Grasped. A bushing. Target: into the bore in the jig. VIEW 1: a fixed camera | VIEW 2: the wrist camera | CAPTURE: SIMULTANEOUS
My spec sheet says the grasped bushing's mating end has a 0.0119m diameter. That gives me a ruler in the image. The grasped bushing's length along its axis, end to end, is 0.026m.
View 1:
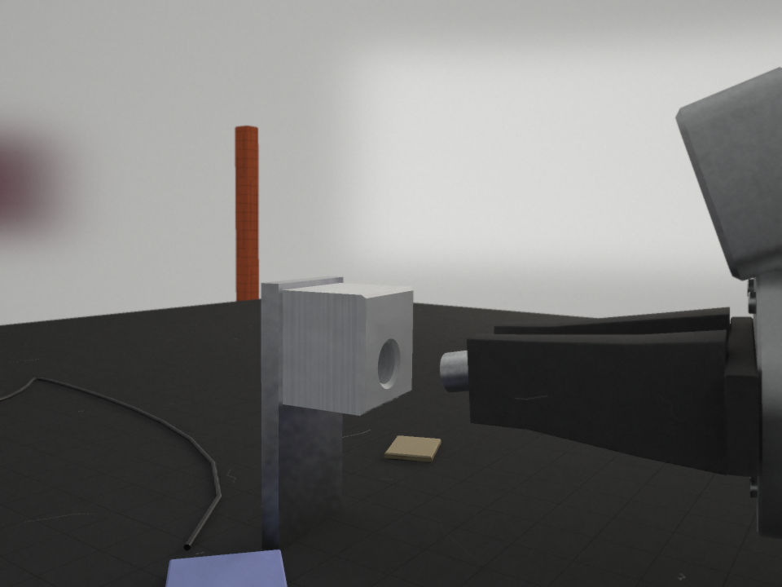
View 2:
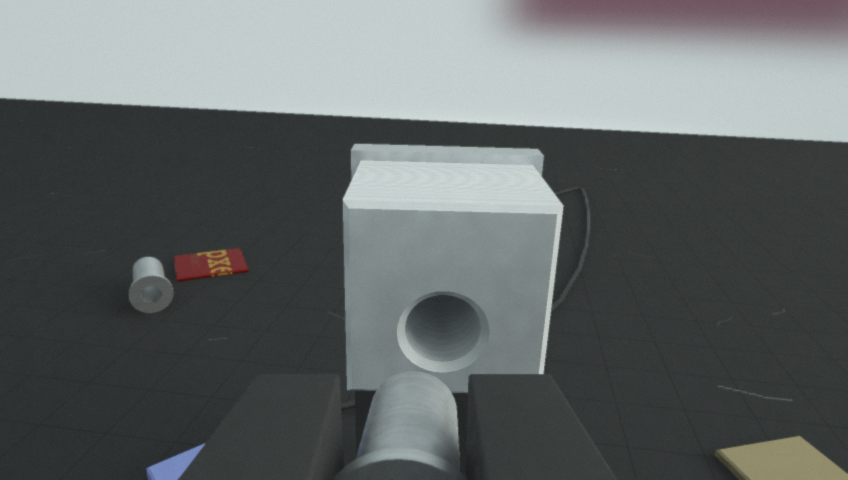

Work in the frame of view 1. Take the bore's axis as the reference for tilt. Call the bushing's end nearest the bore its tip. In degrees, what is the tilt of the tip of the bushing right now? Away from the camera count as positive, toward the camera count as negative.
+5°
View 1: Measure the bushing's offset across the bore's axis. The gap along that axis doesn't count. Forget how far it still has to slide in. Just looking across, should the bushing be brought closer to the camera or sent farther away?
farther away
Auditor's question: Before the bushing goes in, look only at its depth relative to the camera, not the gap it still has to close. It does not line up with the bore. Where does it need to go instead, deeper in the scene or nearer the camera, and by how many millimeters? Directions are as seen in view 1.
Deeper in the scene, 4.7 mm
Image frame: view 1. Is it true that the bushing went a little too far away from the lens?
No
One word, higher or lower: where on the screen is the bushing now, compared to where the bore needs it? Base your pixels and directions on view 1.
lower
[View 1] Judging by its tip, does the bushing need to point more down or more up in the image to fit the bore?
up
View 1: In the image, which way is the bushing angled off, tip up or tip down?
Tip down
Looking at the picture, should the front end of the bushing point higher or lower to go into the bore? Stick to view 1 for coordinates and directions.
higher
